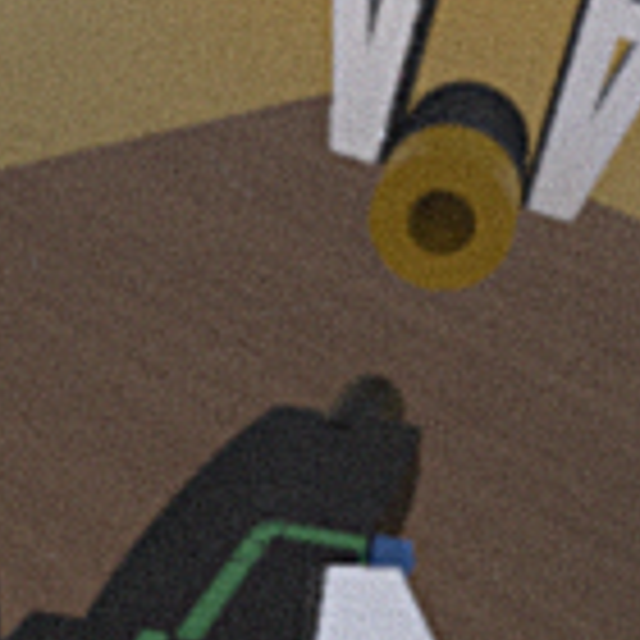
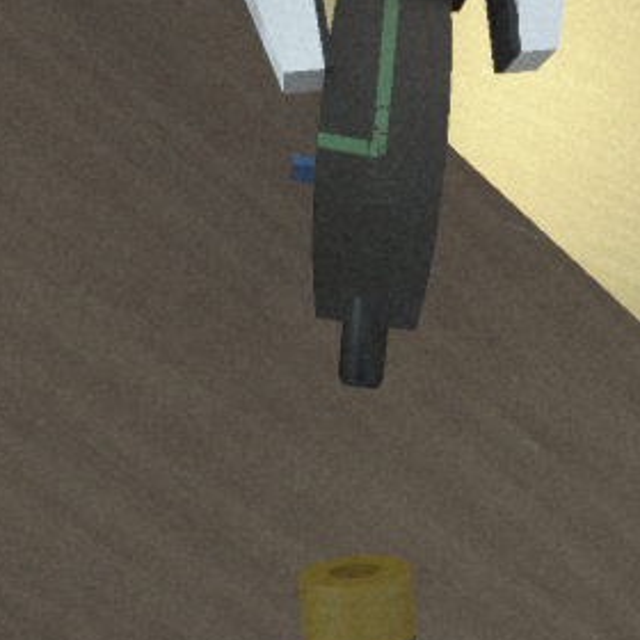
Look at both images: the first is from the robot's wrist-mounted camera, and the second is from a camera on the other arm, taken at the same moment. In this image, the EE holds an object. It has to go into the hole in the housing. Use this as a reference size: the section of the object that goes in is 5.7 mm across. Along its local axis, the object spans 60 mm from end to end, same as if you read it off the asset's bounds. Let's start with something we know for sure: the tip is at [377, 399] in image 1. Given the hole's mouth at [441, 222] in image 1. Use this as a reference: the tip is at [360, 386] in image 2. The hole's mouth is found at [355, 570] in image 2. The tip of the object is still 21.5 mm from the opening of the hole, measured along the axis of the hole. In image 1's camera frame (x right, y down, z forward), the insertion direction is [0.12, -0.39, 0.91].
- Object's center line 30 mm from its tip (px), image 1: [246, 579]
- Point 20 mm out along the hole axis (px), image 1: [415, 304]
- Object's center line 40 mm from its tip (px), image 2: [391, 35]
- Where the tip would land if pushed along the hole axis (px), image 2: [372, 551]
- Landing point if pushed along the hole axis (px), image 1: [408, 301]

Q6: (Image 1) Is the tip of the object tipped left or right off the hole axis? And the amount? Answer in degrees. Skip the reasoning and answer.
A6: Right, 9°

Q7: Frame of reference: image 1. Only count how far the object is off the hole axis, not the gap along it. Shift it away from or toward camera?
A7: Toward

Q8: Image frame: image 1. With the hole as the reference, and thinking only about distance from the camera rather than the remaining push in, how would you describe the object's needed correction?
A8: Closer to the camera

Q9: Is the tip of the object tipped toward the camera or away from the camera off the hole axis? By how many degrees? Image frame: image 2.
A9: Toward, 1°
